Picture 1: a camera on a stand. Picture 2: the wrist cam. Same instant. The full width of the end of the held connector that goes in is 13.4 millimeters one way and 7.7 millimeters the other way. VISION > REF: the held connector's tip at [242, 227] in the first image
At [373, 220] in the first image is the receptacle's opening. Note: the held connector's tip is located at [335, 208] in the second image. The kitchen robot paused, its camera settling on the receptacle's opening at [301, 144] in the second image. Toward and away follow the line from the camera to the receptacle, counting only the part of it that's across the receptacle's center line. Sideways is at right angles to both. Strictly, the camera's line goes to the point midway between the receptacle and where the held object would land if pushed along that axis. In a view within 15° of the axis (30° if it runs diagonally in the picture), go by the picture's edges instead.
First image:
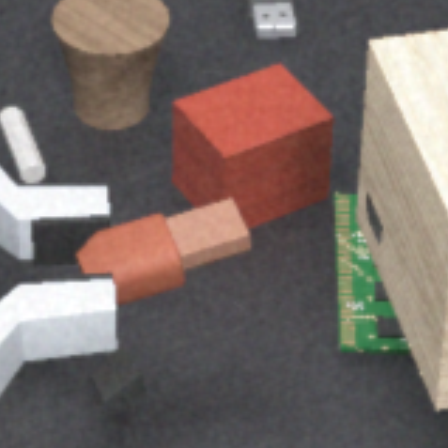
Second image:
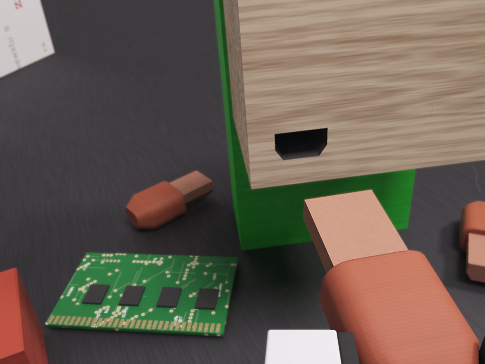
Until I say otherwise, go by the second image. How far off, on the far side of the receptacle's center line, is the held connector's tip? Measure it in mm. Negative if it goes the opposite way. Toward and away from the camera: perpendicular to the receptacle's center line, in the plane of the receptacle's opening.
-3.2
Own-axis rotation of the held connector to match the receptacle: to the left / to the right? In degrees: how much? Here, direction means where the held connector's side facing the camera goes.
2° left
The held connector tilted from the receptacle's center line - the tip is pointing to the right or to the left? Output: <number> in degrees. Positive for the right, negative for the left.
-1
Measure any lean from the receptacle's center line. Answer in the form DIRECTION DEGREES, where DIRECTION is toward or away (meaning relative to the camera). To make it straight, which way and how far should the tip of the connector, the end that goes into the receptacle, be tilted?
away 9
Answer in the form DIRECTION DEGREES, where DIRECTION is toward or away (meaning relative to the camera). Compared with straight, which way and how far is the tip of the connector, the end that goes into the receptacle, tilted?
toward 9
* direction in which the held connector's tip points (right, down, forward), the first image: [0.95, -0.28, 0.15]
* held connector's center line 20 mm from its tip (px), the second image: [376, 290]
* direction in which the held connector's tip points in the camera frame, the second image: [-0.20, -0.64, 0.75]
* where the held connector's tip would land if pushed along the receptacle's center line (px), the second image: [299, 133]
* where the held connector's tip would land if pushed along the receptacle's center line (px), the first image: [374, 208]
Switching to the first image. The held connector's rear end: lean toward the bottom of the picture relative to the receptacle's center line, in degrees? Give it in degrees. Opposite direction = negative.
9
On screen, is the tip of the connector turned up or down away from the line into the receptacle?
up
